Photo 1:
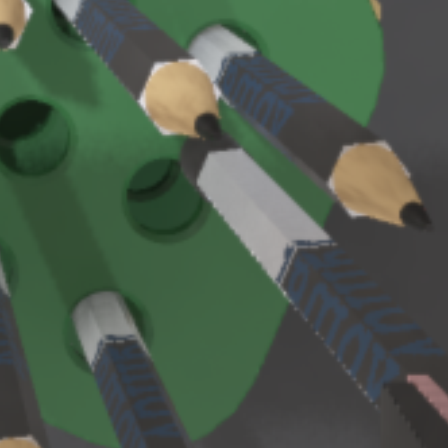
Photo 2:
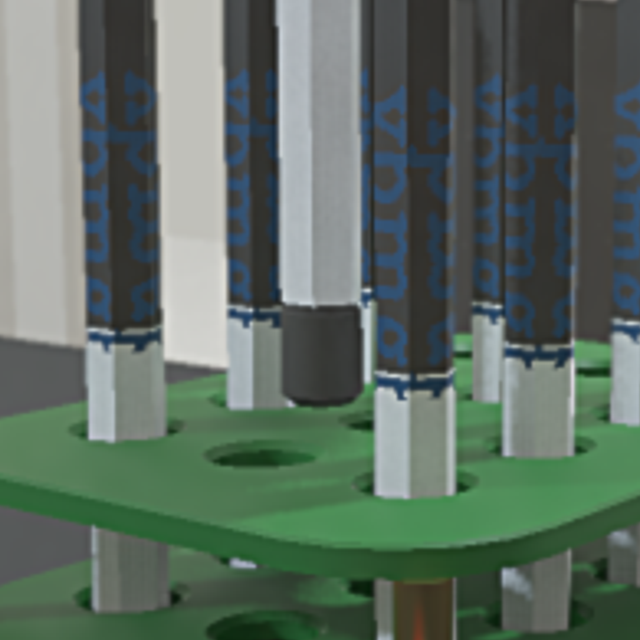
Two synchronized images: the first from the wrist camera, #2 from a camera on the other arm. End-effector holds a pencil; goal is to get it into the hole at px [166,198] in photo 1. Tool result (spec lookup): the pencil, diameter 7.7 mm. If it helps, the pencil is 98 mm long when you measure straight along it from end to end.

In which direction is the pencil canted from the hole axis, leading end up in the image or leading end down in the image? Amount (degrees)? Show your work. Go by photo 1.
Leading end at (208, 156)
50 mm back along its center line: (344, 307)
If it were straight, that would be at (344, 307)
The difference has a component of 0.0 px down in the image
At about 11.06 px/mm, that's 0.0 / 11.06 = 0.0 mm
Its back end leans asin(0.0 / 50) = 0° that way
Answer: 0°
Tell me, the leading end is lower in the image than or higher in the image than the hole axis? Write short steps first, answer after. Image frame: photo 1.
Leading end at (208, 156), hole at (166, 198)
Gap along the axis ≈ 6.3 mm
Pushed straight in, it lands at (196, 142)
Its miss has a component of 56.0 px up in the image
Scale that way ≈ 7.61 px/mm
Offset = 56.0 / 7.61 = 7.4 mm
Answer: higher
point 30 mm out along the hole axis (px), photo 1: (225, 282)
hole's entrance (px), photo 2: (264, 453)
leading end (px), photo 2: (322, 401)
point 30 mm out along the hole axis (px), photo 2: (260, 149)
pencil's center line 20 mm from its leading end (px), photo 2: (320, 193)
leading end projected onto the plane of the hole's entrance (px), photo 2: (323, 466)
